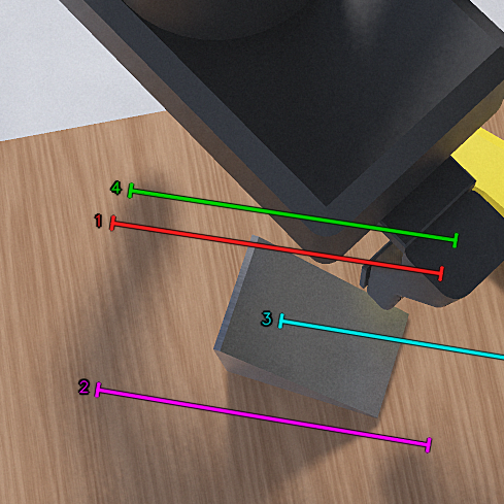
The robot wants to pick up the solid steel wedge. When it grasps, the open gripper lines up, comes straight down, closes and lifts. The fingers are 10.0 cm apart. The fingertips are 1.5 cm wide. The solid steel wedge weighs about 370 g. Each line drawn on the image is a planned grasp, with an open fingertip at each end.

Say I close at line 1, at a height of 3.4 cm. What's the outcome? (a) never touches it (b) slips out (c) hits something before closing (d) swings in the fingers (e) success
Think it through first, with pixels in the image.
Open fingertips: (112, 223) and (441, 273)
Way in: clear.
The fingers overlap it by 1.4 cm from their tips.
Width at the pads: 1.6 cm
Once gripped, the pads press on it about 25° from head-on.
Weight: about 370 g
Center of mass: (295, 327), 2.0 cm horizontally from the middle of where it's gripped
That's more twist than the pads can resist.
Answer: d
